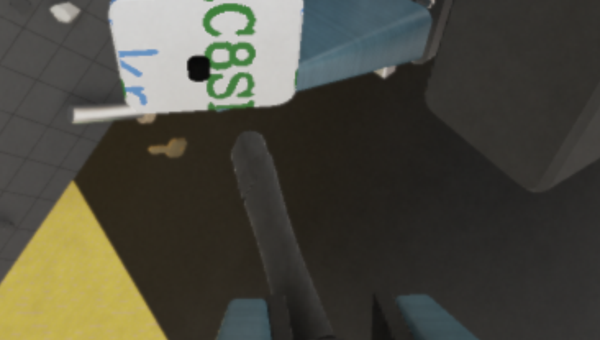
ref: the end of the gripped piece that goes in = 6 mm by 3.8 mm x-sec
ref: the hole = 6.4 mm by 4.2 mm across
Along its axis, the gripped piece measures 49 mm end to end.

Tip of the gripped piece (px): (245, 143)
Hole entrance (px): (198, 68)
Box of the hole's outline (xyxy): [186, 55, 210, 82]
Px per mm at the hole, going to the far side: 4.2
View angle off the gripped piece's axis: 50°
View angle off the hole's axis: 40°
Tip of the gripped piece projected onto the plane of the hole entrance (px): (233, 54)
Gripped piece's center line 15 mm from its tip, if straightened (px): (258, 237)
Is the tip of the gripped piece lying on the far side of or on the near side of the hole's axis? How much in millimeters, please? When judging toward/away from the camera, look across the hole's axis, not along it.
2.7 mm to the near side
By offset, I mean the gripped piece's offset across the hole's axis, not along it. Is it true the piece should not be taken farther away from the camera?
No
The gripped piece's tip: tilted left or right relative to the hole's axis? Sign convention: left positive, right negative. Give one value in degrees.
+7
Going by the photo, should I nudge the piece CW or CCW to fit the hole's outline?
Nudge it 21° CCW.
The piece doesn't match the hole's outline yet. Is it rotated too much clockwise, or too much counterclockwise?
It's rotated too much clockwise.
